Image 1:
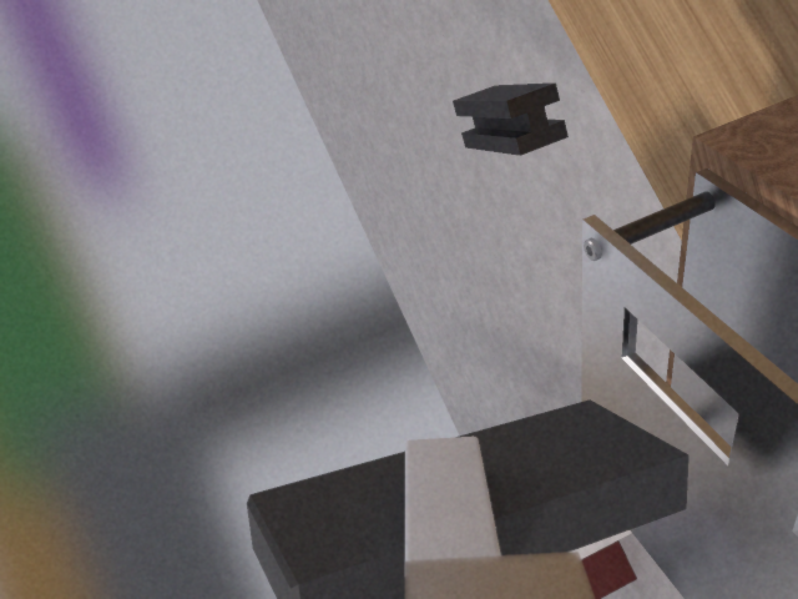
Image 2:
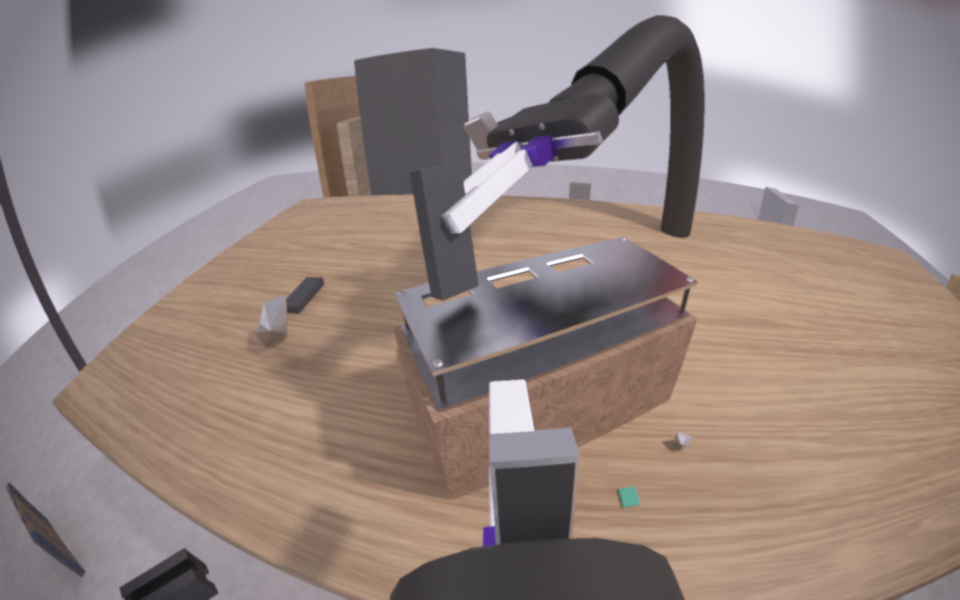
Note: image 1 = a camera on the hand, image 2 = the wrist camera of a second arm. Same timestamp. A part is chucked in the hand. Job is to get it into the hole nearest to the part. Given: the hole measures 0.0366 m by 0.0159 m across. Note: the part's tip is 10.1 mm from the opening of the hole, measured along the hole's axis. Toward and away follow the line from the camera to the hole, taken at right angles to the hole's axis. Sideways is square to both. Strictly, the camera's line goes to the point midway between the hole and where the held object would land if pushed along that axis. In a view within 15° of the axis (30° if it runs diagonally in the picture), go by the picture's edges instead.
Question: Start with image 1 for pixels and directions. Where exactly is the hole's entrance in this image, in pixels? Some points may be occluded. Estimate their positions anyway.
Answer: [673, 382]

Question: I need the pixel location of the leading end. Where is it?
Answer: [638, 449]

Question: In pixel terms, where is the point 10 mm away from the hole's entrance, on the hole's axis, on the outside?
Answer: [637, 400]

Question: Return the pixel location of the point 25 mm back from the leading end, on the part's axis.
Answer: [551, 477]

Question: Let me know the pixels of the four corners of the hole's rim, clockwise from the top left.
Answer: [626, 312], [735, 413], [725, 460], [624, 357]

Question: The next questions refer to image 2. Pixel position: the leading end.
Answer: [455, 292]

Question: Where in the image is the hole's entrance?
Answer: [447, 294]

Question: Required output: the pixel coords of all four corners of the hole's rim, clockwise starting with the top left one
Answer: [421, 296], [465, 284], [473, 293], [427, 306]

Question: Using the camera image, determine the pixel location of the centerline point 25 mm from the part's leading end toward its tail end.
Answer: [450, 259]

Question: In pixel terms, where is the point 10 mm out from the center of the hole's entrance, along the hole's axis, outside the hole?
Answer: [446, 283]

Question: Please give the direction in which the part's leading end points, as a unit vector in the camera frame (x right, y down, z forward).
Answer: [0.13, 0.93, 0.34]

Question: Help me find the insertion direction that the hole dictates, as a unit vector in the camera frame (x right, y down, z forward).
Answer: [0.04, 0.83, 0.56]

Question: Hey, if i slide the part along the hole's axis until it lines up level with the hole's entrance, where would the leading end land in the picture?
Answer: [456, 304]

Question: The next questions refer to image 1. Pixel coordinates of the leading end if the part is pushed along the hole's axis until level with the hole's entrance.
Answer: [673, 432]

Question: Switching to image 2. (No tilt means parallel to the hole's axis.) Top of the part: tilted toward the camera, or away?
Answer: Away

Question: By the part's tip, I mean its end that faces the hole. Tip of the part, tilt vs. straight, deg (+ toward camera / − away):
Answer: 14°

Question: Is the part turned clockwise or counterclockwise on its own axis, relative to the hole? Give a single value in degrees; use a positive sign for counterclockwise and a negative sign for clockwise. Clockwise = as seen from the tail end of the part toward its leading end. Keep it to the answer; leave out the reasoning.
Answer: 21

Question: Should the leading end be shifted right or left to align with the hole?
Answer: left

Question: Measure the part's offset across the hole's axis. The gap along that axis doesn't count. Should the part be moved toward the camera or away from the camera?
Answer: away from the camera

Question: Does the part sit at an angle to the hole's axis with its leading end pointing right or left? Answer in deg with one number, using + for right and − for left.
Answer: 4
